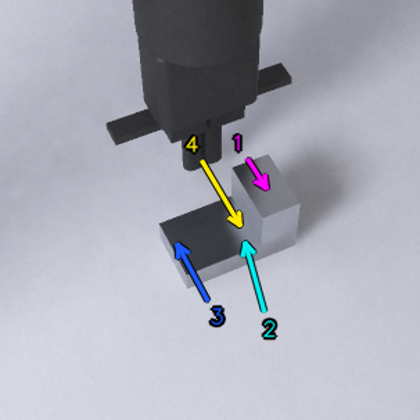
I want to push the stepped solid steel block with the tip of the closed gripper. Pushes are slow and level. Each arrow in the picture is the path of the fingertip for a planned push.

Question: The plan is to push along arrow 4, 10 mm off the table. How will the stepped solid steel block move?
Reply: It slides along with almost no turn.
